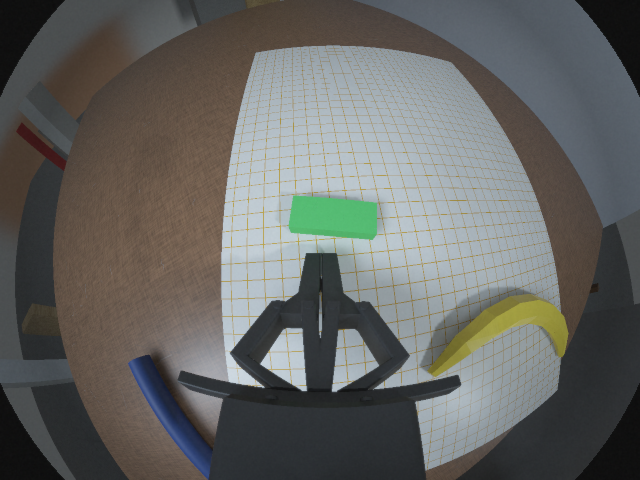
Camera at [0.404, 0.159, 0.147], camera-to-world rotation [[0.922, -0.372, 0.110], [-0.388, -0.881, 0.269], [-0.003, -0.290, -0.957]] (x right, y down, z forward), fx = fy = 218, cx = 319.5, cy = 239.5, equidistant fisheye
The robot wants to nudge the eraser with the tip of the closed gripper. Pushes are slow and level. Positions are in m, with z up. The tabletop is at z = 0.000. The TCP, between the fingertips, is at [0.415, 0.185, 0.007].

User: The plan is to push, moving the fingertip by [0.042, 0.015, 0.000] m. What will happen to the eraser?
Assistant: It slides, and turns counterclockwise by about 25° (seen from above).

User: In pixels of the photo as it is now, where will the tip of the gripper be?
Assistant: [367, 218]

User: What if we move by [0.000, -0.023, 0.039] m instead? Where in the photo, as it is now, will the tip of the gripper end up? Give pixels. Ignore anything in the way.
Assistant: [340, 289]

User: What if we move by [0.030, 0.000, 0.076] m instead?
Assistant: [400, 185]

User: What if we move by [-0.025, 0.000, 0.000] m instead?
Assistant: [285, 275]
